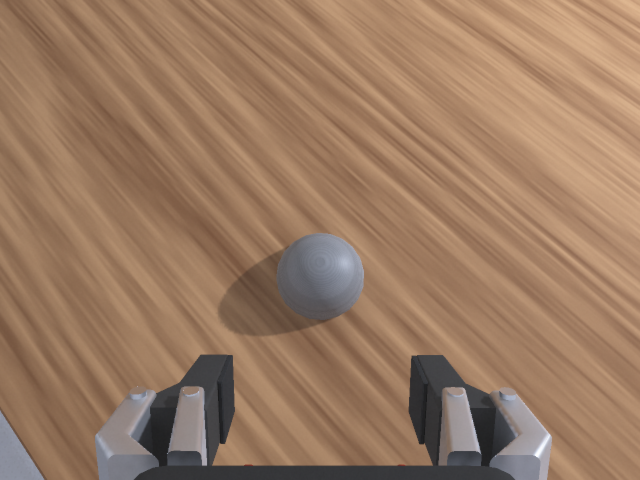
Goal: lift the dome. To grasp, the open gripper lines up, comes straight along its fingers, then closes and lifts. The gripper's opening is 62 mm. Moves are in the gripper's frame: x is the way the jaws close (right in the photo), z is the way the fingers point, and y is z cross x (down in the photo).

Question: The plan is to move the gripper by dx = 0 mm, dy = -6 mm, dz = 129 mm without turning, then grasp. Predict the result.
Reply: It's held firmly, and lifts cleanly.

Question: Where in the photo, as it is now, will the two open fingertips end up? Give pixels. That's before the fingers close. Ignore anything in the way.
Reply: (269, 266) and (370, 266)

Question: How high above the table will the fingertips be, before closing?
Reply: 12 mm
